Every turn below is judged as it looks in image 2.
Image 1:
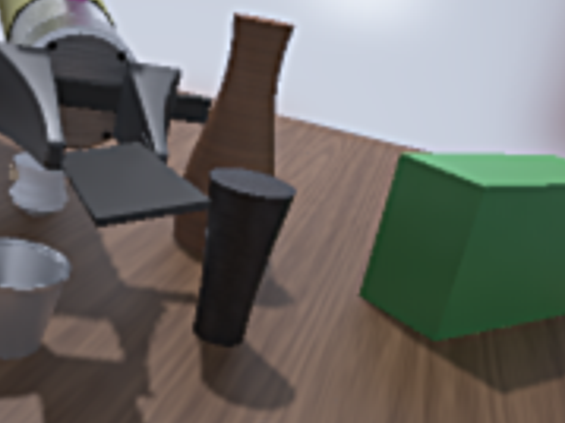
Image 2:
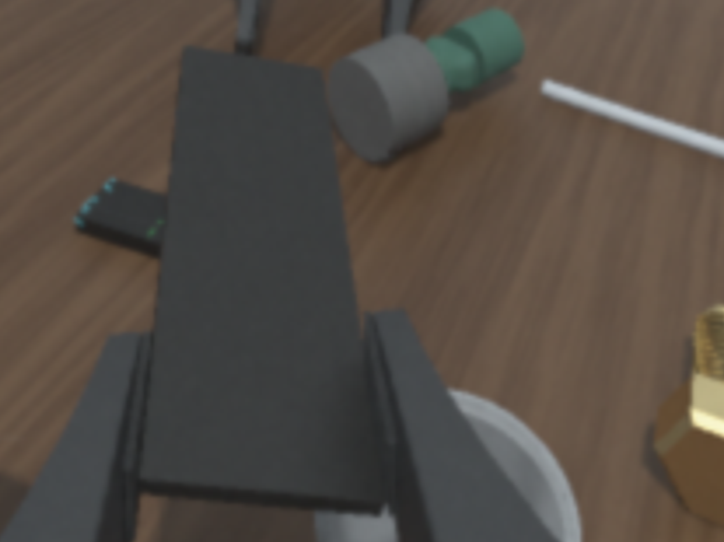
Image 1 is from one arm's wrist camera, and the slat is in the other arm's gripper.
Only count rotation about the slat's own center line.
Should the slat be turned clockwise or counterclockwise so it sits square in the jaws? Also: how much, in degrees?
Counterclockwise, 15°

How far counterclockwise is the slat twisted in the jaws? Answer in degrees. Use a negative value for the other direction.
-15
